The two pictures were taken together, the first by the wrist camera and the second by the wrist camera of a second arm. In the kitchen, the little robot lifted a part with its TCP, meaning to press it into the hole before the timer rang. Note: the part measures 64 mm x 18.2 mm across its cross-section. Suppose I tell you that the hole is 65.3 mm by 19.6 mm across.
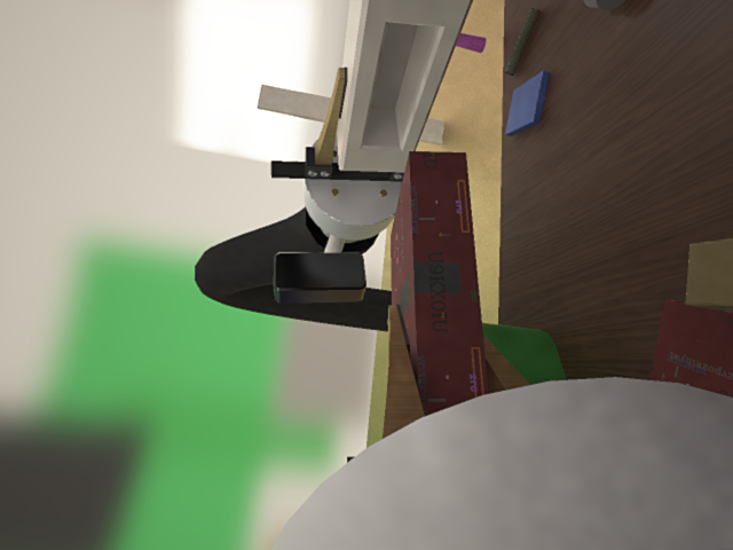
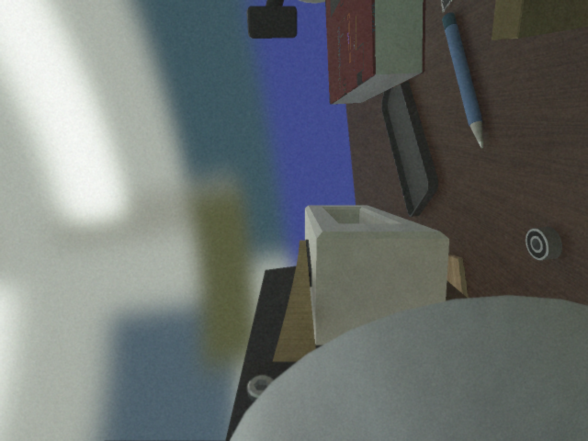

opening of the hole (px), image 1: (395, 98)
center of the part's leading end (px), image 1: (421, 201)
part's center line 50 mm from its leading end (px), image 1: (427, 326)
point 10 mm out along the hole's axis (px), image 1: (398, 115)
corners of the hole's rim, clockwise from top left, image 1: (388, 24), (440, 29), (400, 149), (363, 147)
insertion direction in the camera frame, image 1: [-0.08, -0.92, 0.39]
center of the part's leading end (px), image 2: (366, 92)
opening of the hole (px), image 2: (352, 213)
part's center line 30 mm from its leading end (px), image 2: (365, 15)
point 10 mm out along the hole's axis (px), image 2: (353, 191)
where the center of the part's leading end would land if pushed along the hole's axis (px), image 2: (363, 213)
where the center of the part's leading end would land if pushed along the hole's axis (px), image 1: (405, 100)

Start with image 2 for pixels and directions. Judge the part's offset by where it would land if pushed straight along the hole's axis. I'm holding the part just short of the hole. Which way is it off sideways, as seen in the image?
Right.

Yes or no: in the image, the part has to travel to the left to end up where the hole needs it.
Yes

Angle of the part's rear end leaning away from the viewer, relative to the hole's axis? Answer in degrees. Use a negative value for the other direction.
-5

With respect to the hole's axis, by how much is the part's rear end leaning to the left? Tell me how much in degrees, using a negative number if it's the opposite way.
3

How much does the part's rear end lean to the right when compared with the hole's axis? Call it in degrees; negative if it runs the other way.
-3

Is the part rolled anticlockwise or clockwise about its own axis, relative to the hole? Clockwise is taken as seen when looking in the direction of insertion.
anticlockwise
